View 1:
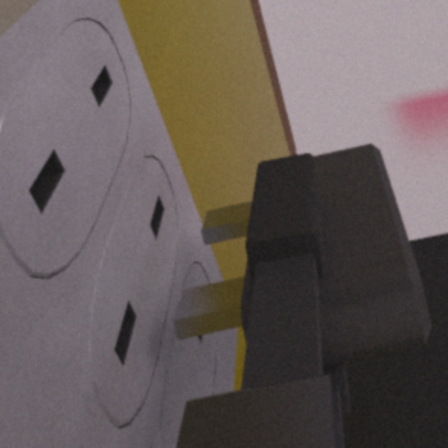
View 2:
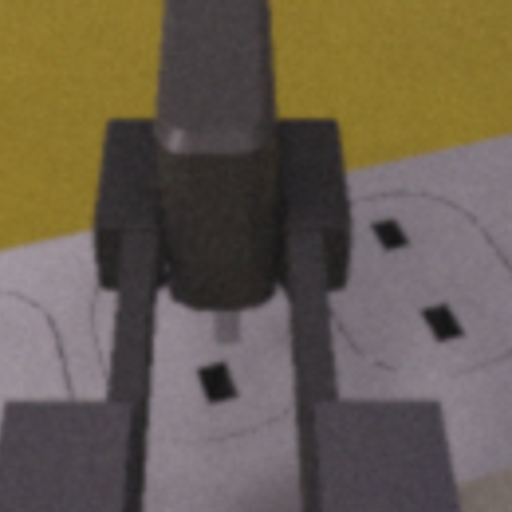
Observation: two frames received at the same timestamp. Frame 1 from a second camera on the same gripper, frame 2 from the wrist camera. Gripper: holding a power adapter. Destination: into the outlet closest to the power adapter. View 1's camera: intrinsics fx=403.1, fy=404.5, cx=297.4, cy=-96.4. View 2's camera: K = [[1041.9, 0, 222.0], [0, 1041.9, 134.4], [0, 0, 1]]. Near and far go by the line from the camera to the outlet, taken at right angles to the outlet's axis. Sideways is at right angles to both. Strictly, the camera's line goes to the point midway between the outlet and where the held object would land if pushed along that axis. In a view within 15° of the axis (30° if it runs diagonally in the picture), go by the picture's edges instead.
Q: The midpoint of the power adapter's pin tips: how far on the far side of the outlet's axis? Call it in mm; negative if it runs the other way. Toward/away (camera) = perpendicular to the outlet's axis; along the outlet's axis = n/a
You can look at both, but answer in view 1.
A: 6.4
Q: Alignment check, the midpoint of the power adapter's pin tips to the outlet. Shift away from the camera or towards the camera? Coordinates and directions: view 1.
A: Towards
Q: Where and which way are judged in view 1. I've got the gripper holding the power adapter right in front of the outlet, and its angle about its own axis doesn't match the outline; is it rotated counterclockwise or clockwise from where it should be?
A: It's rotated 17° clockwise from where it should be.
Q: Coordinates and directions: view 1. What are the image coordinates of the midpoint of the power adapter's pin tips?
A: (193, 266)
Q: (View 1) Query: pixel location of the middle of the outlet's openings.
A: (143, 267)
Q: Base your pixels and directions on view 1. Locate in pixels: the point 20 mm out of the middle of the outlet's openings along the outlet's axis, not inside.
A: (231, 249)
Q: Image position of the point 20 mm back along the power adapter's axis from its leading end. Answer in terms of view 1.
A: (277, 247)
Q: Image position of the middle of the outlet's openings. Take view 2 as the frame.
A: (198, 331)
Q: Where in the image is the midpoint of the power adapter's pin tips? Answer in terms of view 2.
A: (228, 277)
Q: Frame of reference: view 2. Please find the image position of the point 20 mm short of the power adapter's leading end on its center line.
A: (223, 192)
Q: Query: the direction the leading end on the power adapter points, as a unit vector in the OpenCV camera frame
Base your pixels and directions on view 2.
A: [0.04, 0.76, 0.65]
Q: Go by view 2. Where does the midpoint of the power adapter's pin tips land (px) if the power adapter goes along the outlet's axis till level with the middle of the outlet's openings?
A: (229, 312)
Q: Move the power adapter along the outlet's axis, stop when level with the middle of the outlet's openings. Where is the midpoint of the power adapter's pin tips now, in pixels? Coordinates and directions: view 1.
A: (155, 273)
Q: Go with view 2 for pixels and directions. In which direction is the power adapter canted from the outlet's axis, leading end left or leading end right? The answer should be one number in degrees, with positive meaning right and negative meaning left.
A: 1
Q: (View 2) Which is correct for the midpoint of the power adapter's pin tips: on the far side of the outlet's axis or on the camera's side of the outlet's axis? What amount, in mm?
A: 3.8 mm to the far side
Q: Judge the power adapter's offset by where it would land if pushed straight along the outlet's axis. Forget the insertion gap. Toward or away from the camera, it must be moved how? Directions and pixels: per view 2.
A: Toward the camera
